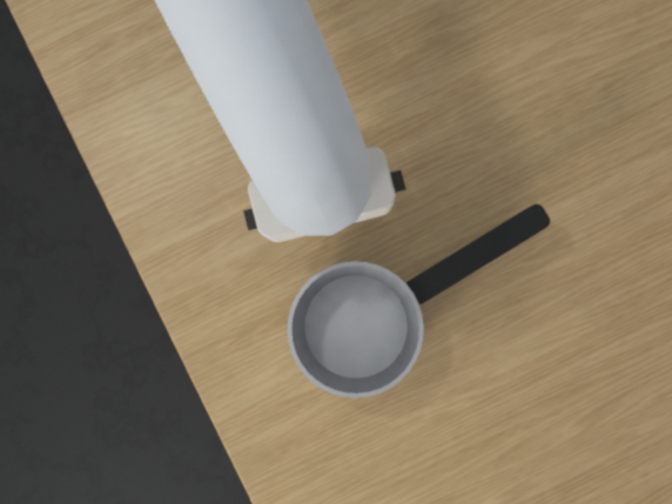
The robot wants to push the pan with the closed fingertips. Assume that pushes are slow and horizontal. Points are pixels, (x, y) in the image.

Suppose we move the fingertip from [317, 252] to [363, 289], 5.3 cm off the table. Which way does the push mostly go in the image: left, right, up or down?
right

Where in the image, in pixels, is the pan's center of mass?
[365, 321]

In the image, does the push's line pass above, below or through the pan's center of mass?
Above it

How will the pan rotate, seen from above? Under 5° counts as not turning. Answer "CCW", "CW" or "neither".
CW
